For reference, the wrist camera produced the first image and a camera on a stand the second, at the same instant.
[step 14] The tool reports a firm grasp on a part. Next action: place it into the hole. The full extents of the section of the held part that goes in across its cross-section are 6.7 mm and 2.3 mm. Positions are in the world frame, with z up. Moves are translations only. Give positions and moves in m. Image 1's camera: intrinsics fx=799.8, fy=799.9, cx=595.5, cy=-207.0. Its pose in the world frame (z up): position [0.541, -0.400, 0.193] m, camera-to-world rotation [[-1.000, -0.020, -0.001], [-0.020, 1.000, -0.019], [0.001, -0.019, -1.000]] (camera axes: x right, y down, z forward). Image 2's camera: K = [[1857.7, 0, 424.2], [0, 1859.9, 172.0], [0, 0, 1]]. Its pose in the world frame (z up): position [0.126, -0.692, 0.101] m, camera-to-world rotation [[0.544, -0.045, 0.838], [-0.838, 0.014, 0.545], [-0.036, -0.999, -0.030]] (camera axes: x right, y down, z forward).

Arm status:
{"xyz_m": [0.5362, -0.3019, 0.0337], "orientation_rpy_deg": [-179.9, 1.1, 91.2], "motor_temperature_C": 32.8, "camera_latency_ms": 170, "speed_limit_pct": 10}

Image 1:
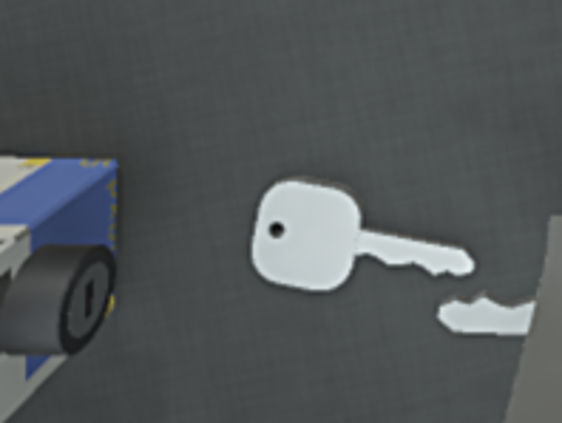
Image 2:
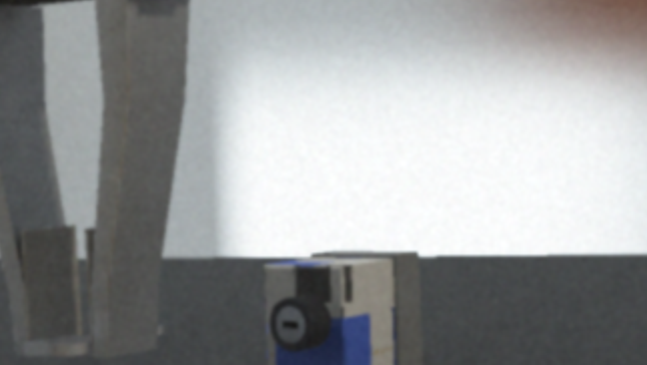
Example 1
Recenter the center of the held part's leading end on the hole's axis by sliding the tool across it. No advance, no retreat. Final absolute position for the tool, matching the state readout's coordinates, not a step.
[0.5362, -0.2984, 0.0270]
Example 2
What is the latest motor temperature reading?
32.8 C
